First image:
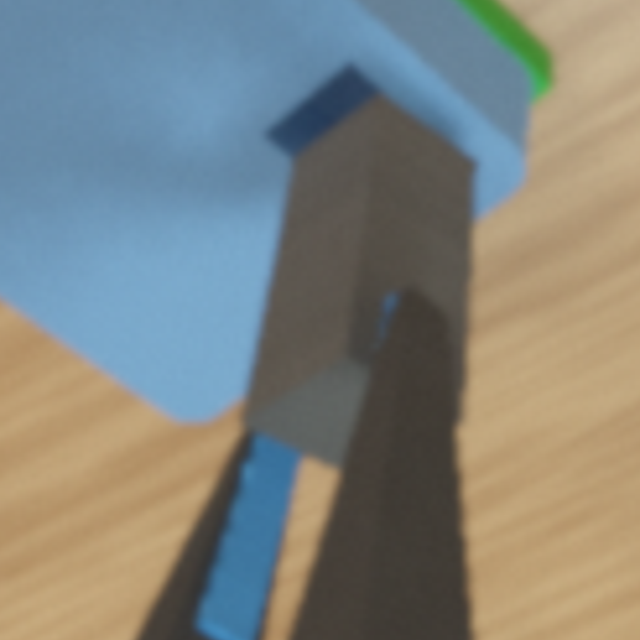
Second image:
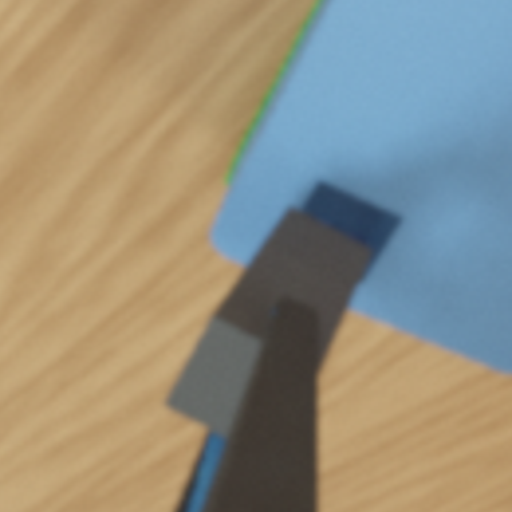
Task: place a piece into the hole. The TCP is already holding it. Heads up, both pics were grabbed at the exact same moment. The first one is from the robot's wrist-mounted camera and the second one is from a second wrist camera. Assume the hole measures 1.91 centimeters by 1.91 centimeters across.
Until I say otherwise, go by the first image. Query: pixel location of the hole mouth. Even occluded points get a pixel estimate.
(352, 139)
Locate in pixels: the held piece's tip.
(386, 159)
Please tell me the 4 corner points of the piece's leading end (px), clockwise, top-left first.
(293, 157), (381, 91), (477, 160), (390, 220)
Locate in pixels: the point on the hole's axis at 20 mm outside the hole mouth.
(326, 219)
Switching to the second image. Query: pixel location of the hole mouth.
(341, 233)
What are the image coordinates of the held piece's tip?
(310, 264)
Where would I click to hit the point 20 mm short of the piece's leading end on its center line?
(282, 314)
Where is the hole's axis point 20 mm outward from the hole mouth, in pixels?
(329, 295)
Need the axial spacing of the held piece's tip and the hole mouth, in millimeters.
7
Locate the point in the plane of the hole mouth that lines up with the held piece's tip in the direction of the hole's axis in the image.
(315, 244)
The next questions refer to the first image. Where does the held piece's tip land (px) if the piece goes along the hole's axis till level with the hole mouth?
(392, 134)
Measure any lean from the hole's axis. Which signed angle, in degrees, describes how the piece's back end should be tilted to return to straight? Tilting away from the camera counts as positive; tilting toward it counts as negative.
-11°
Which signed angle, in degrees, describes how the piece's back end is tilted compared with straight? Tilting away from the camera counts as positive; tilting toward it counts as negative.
+11°
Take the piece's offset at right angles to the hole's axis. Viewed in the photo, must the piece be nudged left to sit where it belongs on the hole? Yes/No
Yes
